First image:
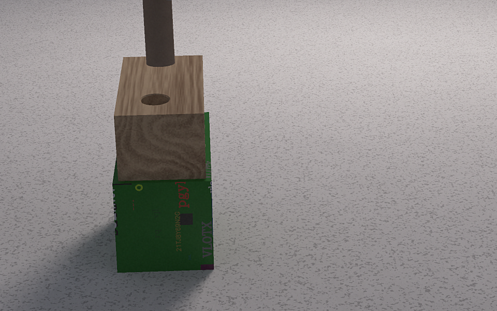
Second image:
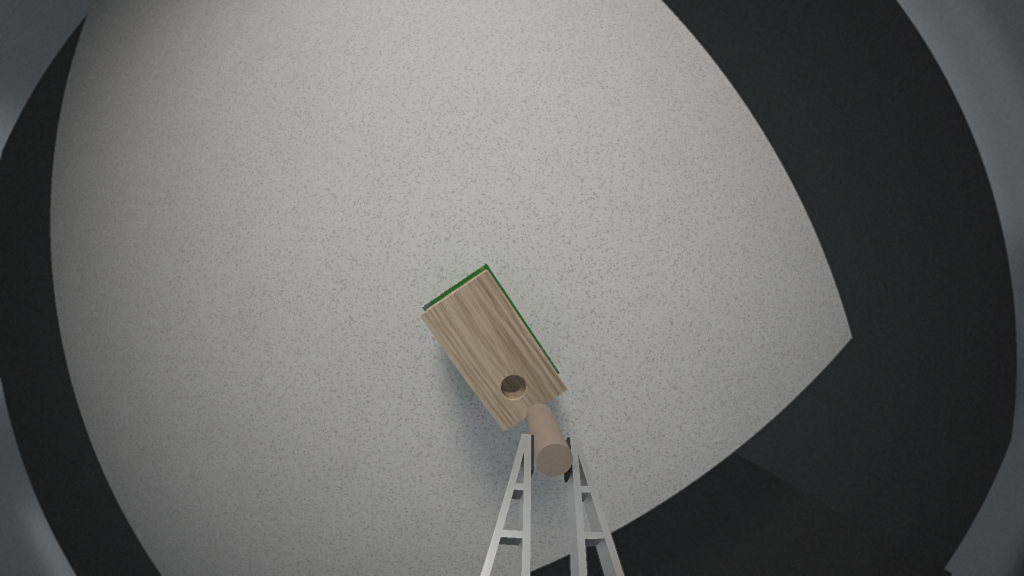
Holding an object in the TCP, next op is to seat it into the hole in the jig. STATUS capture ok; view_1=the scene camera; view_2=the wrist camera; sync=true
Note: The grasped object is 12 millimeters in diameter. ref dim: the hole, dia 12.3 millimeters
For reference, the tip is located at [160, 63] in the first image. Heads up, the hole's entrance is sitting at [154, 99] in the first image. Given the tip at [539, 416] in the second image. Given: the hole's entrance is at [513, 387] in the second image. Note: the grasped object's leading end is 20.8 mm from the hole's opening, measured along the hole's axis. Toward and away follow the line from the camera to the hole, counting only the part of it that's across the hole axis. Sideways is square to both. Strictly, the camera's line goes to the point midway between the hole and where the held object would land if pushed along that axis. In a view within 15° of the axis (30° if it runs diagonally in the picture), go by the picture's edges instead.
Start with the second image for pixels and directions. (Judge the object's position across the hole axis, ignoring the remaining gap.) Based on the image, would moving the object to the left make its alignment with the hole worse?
No
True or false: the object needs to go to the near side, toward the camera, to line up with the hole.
True
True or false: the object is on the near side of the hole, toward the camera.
False
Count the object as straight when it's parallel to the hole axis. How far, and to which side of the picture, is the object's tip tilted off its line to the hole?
2° to the right
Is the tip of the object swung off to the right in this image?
Yes.
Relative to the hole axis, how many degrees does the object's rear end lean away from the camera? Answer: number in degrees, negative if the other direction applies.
-6
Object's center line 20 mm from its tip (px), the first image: [158, 16]
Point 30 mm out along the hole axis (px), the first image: [151, 33]
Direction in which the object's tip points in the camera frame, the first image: [0.03, 0.94, 0.34]
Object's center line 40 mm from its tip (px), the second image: [552, 453]
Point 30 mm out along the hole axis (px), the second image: [521, 410]
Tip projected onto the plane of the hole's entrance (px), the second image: [531, 400]
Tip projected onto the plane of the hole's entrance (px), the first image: [162, 108]
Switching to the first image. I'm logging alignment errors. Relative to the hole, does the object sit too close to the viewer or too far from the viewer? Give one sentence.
It sits too close to the viewer.
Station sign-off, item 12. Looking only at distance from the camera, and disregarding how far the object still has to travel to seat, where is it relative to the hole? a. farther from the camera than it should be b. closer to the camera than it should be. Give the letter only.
b
